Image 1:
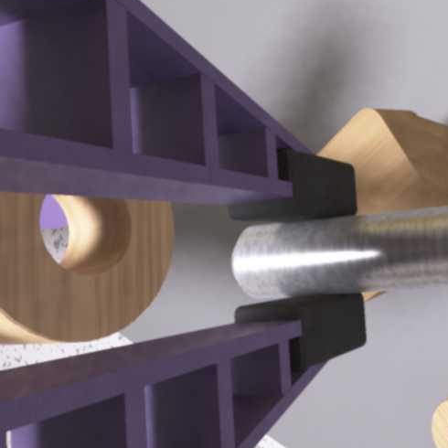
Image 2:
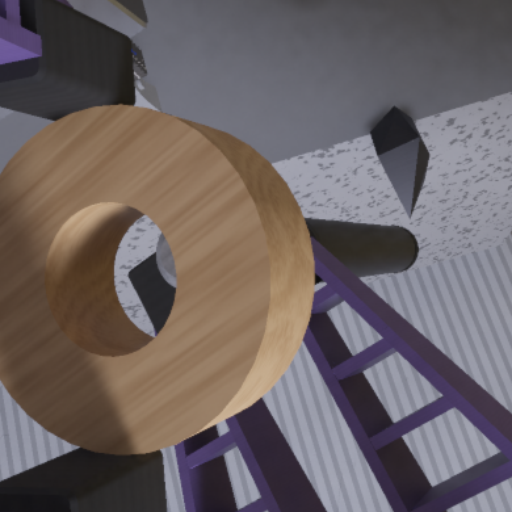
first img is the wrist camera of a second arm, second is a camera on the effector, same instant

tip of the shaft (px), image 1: [247, 262]
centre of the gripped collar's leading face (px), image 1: [89, 224]
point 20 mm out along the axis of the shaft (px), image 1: [149, 270]
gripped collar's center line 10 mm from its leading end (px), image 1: [43, 229]
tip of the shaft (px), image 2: [182, 253]
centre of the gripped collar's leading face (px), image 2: [171, 274]
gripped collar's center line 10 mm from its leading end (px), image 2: [129, 277]
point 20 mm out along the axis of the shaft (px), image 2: [112, 255]
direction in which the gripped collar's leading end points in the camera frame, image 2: [0.39, 0.00, 0.92]
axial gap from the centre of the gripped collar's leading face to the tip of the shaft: 23.8 mm
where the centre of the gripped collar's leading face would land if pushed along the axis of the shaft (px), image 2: [247, 268]
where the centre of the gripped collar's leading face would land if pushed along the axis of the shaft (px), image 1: [211, 210]

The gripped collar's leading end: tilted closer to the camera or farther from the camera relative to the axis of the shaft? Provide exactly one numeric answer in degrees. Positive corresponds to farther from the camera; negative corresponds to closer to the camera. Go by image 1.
1

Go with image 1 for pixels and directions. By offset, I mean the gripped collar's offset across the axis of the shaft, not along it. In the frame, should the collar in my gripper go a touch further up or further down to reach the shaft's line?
down

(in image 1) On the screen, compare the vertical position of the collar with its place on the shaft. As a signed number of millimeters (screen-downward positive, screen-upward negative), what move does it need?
+8.7 mm

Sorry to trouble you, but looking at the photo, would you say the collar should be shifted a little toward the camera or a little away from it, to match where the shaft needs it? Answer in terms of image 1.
away

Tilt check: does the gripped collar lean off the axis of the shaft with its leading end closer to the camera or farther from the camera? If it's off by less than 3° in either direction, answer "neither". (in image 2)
neither
